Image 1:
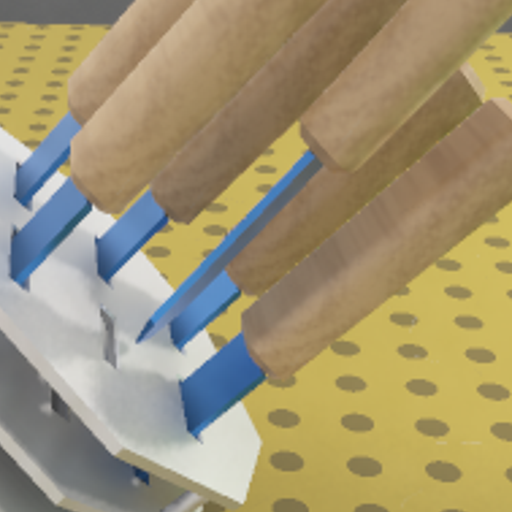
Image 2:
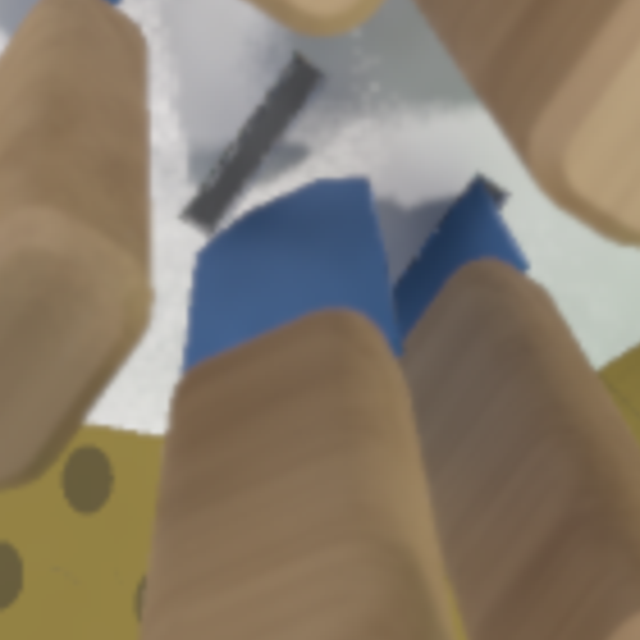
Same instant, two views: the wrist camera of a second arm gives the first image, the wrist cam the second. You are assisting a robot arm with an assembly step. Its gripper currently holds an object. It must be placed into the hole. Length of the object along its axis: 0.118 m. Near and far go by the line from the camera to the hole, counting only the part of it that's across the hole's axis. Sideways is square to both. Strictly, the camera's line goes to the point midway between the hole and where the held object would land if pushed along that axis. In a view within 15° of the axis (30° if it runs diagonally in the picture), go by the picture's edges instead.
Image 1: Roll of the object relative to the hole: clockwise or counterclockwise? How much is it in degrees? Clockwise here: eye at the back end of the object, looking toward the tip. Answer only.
clockwise, 30°
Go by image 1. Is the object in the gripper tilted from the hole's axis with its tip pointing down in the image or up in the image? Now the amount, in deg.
down, 4°
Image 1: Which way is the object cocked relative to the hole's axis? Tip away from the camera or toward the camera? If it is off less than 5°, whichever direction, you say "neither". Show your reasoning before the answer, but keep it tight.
If it were straight, the object would be seen about 73° from end-on
It's seen about 70° from end-on
Its back end leans 73 - 70 = 3° toward the camera, so its tip points away from the camera
Answer: neither
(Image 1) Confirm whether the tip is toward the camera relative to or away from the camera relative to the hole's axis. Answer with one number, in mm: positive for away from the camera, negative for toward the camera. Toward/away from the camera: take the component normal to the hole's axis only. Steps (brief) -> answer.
Image 1: tip at (143, 339), hole at (110, 337)
Image 2: tip at (283, 197), hole at (254, 146)
Let g be the gap along the axis, d the offset away from image 1's camera, and s the offset downward in image 1
s ≈ 5.4 mm
In image 1 it looks 5.2 mm out along the axis: 0.95 g + 0.31 d = 5.2
In image 2 it looks 2.1 mm across the axis (right is positive): 0.94 d + 0.34 s = 2.1
Solving: g = 5.4 mm, d = 0.3 mm
Answer: 0.3
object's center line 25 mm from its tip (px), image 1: (223, 255)
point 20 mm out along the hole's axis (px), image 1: (176, 275)
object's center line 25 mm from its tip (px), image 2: (285, 278)
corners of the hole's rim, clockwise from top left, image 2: (297, 57), (325, 76), (212, 235), (184, 217)
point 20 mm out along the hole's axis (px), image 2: (267, 208)
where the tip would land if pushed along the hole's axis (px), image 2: (279, 181)
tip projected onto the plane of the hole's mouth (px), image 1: (126, 355)
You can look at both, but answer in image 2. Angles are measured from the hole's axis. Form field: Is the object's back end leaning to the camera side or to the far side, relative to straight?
The back end leans 3° to the camera side.
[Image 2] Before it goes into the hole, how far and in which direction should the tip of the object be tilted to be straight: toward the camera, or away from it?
3° toward the camera
